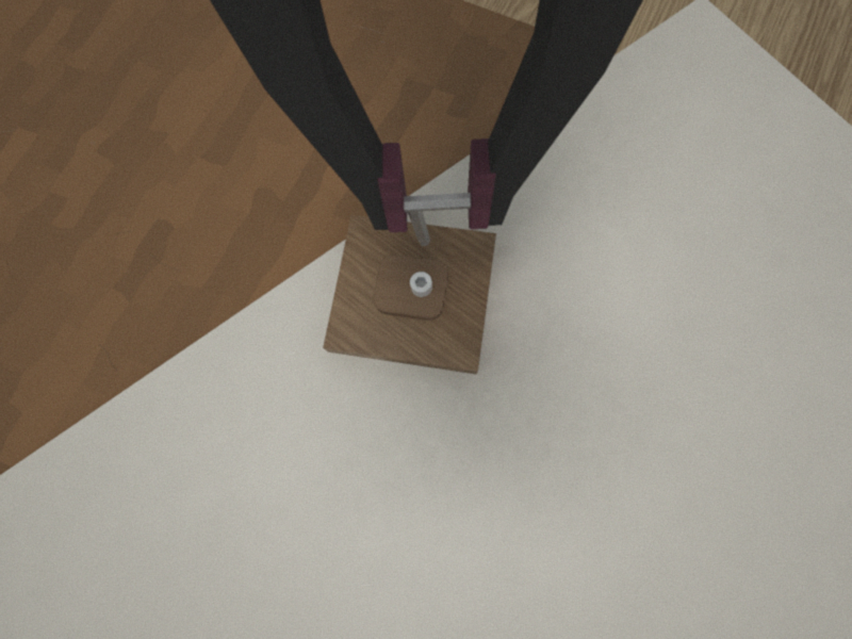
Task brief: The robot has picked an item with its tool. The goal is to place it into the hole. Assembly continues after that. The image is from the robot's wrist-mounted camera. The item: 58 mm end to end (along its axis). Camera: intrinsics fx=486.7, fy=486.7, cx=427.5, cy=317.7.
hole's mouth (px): (420, 282)

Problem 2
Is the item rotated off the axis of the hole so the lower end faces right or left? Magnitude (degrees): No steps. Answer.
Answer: right, 3 degrees

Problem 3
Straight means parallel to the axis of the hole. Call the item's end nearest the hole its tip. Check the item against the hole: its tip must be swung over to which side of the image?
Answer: Left
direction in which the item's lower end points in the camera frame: [0.07, 0.07, 1.00]

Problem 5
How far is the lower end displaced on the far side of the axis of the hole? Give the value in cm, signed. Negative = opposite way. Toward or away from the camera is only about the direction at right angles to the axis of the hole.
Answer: 1.31
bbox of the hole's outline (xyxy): [414, 276, 426, 287]
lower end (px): (424, 240)
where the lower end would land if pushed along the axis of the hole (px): (426, 255)

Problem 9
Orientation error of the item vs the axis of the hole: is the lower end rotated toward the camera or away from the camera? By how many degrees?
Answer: away, 10 degrees

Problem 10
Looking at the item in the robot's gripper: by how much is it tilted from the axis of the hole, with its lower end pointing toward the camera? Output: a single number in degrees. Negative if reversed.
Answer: -10
